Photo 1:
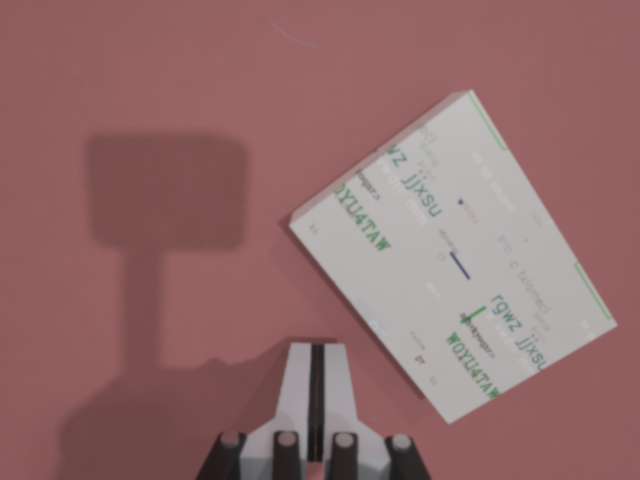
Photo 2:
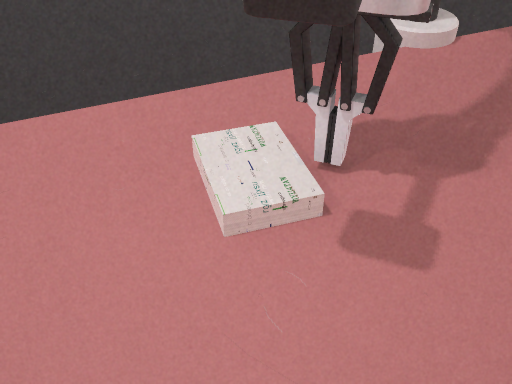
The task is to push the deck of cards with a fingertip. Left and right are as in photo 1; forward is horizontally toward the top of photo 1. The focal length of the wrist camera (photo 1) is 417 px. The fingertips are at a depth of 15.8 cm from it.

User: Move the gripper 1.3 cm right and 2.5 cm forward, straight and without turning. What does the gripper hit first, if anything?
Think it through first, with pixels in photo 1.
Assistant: Path of the gripper's tip: (317, 361) to (353, 300)
Height above the table: 0.7 cm to 0.7 cm
After 1.6 cm, a finger hits the deck of cards at (371, 326).
Answer: The deck of cards
